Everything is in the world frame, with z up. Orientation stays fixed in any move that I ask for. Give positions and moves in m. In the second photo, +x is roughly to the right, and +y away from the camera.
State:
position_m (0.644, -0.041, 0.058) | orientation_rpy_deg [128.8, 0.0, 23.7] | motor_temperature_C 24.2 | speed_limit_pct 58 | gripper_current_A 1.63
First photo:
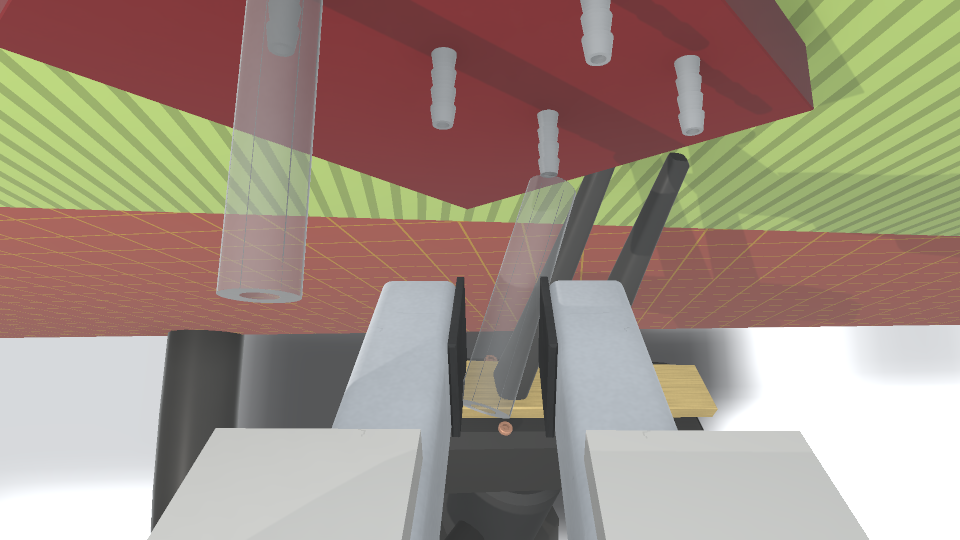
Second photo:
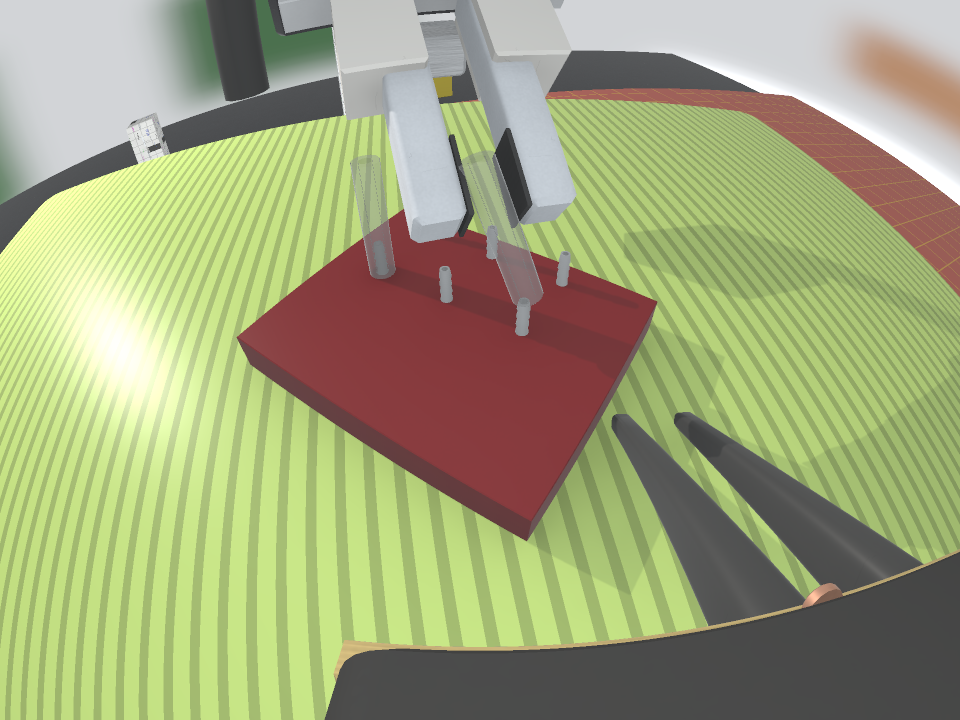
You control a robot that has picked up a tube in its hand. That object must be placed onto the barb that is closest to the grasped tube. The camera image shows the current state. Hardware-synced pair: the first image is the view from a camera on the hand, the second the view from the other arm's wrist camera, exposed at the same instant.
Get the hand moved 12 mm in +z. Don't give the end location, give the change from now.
(0.000, 0.000, 0.012)
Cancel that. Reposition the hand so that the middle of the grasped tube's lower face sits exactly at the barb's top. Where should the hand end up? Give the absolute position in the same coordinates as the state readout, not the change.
(0.643, -0.040, 0.056)
